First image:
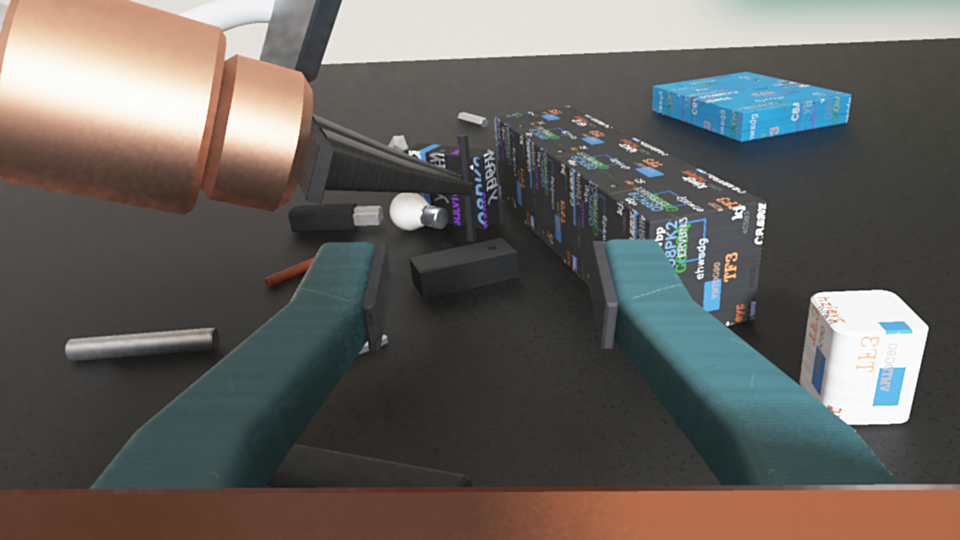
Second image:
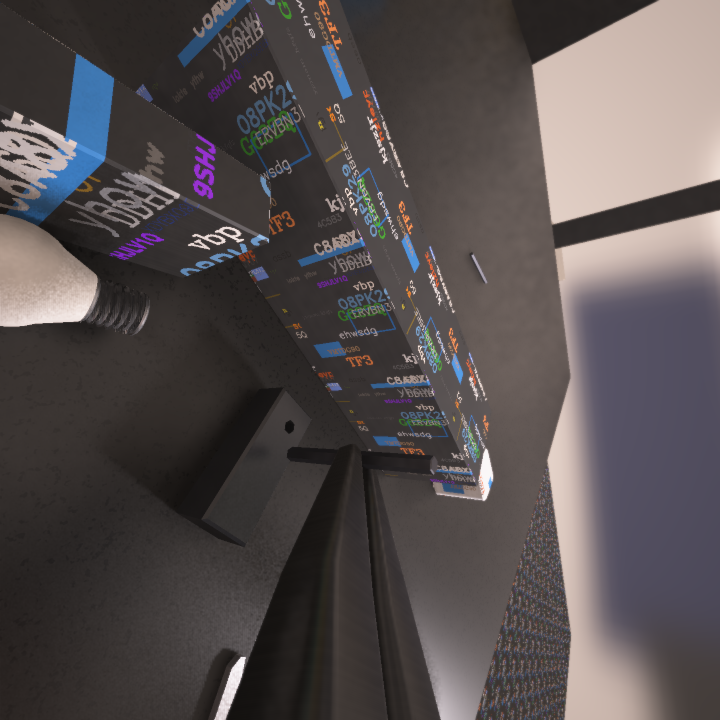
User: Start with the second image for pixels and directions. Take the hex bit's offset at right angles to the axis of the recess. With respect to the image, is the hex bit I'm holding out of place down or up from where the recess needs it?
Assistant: down
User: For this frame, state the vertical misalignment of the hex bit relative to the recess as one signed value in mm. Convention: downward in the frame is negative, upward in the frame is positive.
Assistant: -9.0 mm
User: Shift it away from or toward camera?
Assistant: Away
